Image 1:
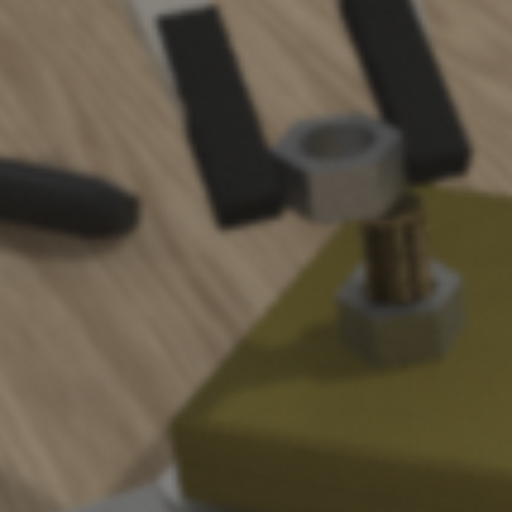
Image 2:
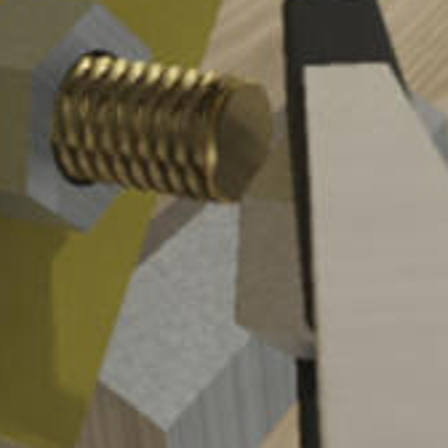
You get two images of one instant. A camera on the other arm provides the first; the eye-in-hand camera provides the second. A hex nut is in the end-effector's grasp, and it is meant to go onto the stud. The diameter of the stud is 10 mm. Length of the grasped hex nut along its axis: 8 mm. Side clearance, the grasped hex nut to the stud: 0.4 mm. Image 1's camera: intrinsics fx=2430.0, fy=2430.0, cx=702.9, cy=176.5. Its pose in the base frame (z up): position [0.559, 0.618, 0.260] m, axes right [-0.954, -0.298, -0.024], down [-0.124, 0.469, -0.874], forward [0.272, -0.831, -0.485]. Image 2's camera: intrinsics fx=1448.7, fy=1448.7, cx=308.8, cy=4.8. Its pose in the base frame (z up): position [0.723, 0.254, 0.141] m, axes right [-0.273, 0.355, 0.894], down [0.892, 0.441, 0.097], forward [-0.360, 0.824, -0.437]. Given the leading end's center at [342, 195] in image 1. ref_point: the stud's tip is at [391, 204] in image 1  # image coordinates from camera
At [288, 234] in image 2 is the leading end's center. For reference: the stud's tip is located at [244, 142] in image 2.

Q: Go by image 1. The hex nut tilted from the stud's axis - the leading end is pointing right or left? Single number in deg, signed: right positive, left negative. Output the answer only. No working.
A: 0
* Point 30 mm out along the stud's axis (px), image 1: [371, 12]
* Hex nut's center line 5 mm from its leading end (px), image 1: [338, 163]
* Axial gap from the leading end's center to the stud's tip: 3.3 mm
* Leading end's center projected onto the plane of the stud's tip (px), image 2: [249, 227]
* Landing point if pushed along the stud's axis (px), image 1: [344, 215]
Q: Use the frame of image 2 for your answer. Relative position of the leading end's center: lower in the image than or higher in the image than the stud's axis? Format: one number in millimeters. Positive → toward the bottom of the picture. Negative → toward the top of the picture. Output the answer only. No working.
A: 6.2
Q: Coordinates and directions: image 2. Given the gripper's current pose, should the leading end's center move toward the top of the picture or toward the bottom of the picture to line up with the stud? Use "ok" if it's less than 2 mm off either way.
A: Up
